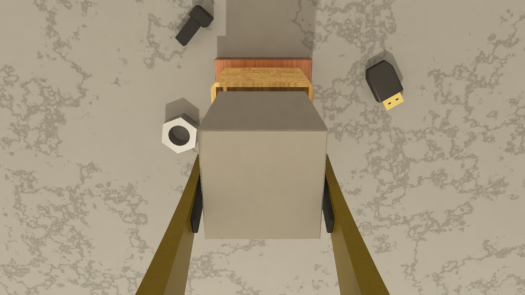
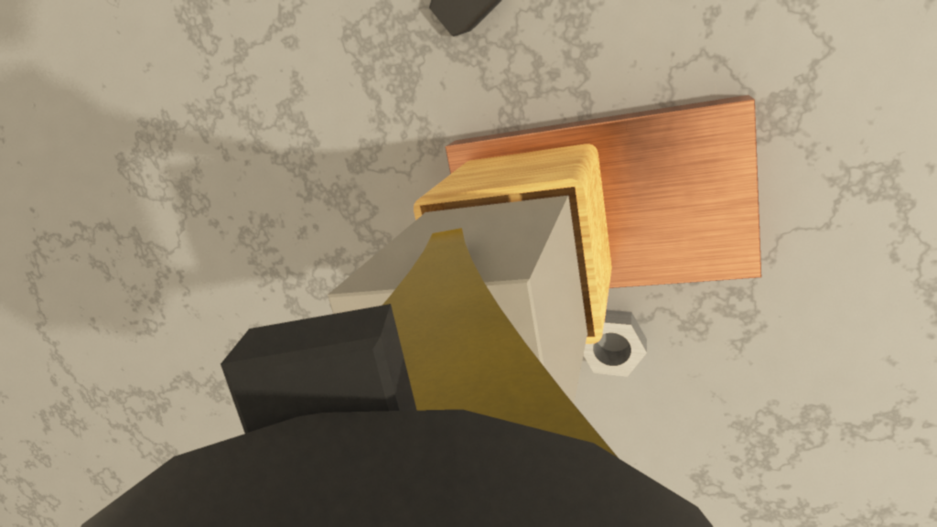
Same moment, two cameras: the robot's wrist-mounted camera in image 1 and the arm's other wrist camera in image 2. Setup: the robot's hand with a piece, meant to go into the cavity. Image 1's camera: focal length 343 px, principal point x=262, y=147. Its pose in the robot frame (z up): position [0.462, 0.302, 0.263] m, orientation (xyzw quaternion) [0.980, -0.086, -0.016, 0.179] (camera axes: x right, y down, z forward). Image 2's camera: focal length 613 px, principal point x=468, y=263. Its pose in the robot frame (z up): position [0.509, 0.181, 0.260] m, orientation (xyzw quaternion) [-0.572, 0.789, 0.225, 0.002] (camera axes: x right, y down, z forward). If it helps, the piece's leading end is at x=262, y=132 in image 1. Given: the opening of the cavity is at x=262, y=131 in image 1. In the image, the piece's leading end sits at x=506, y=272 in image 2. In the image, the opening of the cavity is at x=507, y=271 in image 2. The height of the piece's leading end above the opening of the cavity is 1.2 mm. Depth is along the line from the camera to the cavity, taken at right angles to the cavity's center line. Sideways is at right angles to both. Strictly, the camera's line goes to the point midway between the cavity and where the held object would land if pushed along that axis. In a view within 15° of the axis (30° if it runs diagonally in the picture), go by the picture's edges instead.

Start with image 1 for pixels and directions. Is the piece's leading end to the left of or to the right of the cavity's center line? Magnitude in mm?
Left, 0.1 mm
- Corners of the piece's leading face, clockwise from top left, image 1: x=220, y=92, x=304, y=92, x=300, y=168, x=223, y=168
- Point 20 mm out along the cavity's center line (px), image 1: x=262, y=143
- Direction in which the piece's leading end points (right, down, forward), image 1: [0.00, -0.35, 0.94]
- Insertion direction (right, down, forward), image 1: [0.00, -0.35, 0.94]
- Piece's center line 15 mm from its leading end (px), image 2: x=496, y=290
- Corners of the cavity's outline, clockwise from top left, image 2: x=419, y=205, x=575, y=186, x=595, y=336, x=449, y=343
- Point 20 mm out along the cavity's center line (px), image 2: x=494, y=295
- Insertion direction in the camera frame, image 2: [0.26, -0.35, 0.90]
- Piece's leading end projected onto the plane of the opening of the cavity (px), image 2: x=507, y=271
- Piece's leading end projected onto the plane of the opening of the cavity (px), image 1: x=262, y=131
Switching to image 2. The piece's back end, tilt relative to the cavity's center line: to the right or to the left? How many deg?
0 deg
